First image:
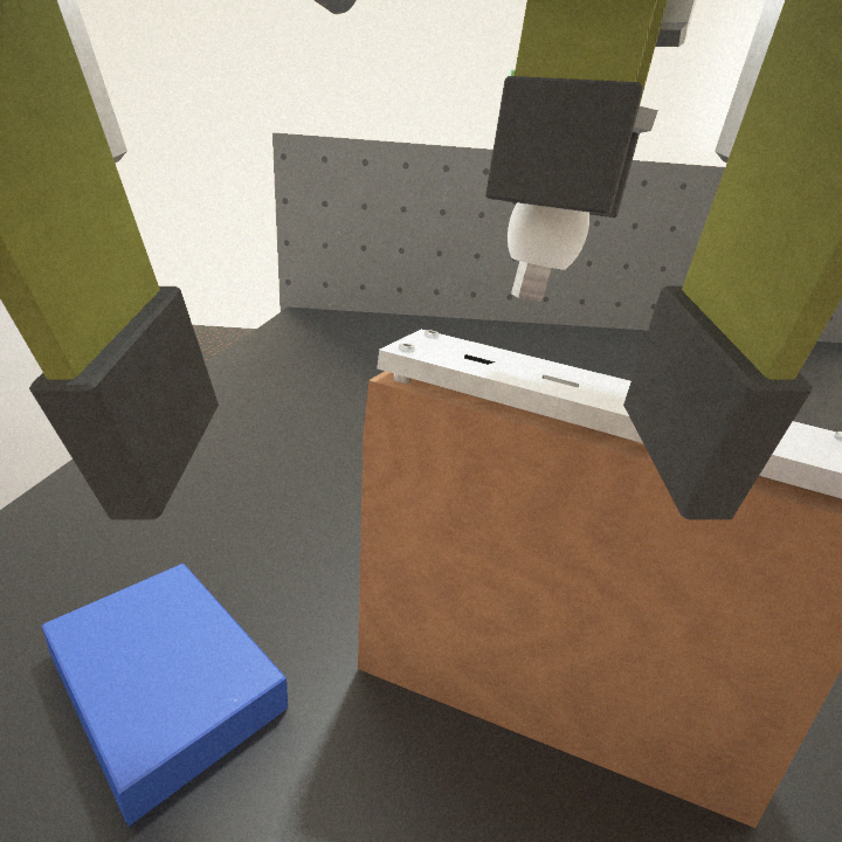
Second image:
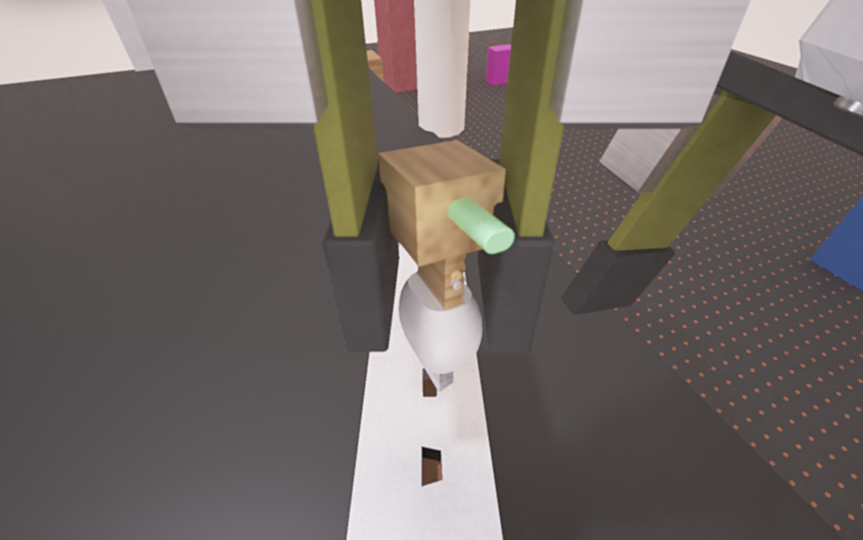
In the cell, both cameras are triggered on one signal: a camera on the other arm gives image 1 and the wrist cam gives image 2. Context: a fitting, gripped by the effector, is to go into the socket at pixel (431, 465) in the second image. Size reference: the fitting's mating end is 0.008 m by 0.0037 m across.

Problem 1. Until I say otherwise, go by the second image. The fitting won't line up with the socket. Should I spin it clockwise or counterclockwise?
Spin it 24° clockwise.
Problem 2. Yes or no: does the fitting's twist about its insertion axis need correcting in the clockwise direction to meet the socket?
Yes
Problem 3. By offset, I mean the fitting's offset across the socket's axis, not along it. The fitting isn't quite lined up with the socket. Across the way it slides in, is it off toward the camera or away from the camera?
away
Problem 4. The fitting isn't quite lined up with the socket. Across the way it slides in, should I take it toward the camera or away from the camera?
toward
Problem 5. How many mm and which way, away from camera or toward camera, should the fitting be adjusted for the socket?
9.7 mm toward the camera.
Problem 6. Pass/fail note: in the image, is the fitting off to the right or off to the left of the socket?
Off to the right
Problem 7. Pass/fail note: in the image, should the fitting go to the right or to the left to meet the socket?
To the left
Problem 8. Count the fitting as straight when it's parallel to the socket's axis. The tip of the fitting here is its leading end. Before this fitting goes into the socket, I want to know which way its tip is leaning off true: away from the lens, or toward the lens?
Toward the lens
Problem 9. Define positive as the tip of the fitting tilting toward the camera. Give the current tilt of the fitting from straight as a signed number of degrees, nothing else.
2
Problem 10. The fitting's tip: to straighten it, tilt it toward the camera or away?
Away, by 2°.
